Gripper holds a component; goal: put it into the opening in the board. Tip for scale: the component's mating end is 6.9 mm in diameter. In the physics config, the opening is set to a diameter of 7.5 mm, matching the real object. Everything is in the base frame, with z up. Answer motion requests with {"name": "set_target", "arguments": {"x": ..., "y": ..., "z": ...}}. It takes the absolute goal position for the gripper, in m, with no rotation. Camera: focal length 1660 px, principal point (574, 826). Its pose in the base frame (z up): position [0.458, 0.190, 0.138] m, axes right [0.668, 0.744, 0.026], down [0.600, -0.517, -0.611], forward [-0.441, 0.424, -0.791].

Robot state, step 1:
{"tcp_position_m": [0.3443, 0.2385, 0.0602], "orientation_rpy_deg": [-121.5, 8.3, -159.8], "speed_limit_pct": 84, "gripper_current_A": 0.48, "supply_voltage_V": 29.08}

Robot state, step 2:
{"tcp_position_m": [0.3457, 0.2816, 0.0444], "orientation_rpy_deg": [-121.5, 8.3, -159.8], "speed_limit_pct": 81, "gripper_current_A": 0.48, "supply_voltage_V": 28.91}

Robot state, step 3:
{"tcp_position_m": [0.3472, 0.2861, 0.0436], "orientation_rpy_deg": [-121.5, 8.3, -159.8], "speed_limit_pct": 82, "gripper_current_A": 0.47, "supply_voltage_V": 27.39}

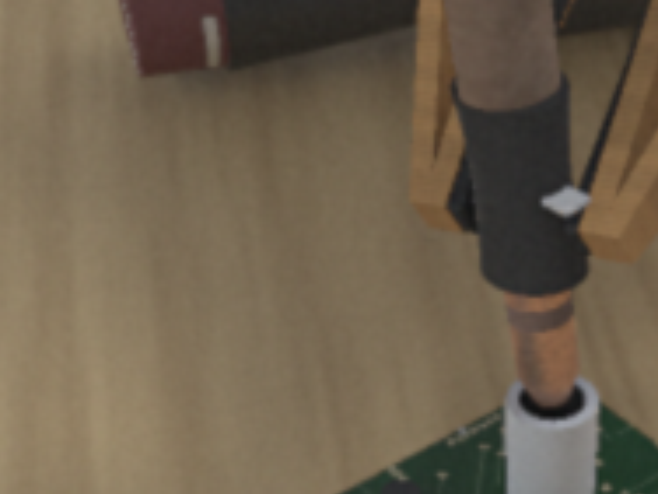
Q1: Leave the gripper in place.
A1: {"name": "set_target", "arguments": {"x": 0.3472, "y": 0.2861, "z": 0.0436}}
